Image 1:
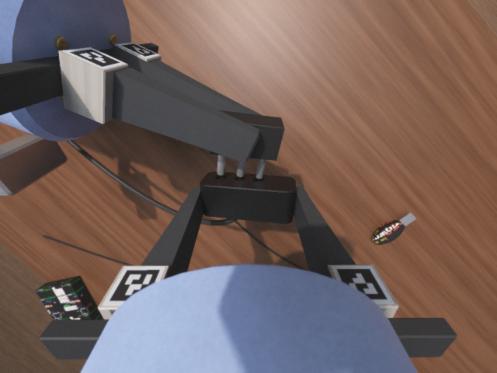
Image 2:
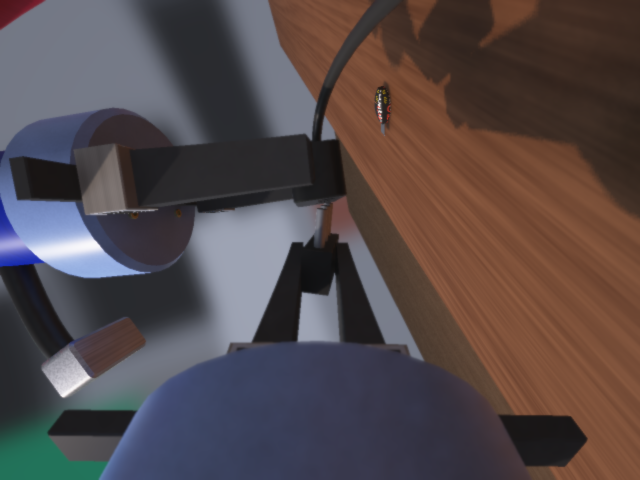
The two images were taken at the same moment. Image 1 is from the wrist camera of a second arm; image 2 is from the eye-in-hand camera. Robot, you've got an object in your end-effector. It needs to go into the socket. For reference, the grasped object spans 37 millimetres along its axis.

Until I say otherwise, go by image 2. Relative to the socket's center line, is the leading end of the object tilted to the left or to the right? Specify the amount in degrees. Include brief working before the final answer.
Leading end at (325,205)
30 mm back along its center line: (320,266)
If it were straight, that would be at (334,268)
The difference has a component of 13.9 px to the left
At about 2.06 px/mm, that's 13.9 / 2.06 = 6.7 mm
Its back end leans asin(6.7 / 30) = 13° that way, so its leading end points to the right
So: right, 13 degrees

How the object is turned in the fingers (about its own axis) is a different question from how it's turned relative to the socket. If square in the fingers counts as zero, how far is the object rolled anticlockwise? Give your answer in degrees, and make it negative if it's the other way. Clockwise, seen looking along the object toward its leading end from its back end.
8

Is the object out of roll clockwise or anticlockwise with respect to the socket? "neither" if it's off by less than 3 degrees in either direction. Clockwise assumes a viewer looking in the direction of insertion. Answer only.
anticlockwise

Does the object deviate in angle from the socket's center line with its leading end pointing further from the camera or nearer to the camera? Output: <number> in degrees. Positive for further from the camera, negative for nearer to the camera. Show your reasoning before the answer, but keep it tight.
If it were straight, the object would be seen about 88° from end-on
It's seen about 97° from end-on
Its back end leans 97 - 88 = 9° further from the camera, so its leading end points nearer to the camera
So: -9
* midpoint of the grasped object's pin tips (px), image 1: (240,174)
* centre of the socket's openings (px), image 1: (239,177)
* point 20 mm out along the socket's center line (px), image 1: (239,146)
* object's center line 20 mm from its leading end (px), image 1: (244,146)
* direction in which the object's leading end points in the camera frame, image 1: [-0.13, 0.75, 0.64]
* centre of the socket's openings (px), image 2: (324,200)
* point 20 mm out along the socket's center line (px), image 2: (331,243)
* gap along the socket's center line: 2.2 mm
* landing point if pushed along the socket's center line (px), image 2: (324,200)
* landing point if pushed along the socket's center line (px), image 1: (240,177)
